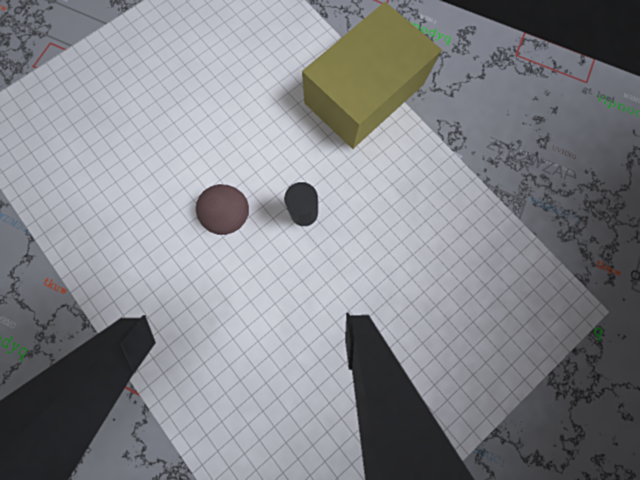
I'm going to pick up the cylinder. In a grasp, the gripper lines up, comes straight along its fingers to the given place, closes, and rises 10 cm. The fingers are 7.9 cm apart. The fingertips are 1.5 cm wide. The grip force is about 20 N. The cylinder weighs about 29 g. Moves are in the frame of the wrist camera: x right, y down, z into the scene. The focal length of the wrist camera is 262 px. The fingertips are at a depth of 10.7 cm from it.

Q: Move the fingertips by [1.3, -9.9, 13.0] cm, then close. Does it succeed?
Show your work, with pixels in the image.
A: Open fingertips: [258, 170] and [345, 169]
Their height above the table: 3.8 cm
Way in: clear.
The fingers overlap it by 1.8 cm from their tips.
They meet a corner or a slope.
That's too steep for friction to hold.
Answer: No

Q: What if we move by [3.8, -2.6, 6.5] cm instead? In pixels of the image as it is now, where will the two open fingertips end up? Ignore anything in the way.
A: [273, 256] and [393, 254]

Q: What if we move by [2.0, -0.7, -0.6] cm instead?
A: [193, 317] and [398, 314]

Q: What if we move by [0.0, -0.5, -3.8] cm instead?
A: [58, 359] and [359, 355]

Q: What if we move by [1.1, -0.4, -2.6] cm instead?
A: [132, 343] and [388, 340]

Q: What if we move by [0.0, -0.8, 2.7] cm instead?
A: [185, 295] and [340, 293]

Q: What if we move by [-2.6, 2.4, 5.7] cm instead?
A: [168, 336] and [295, 334]
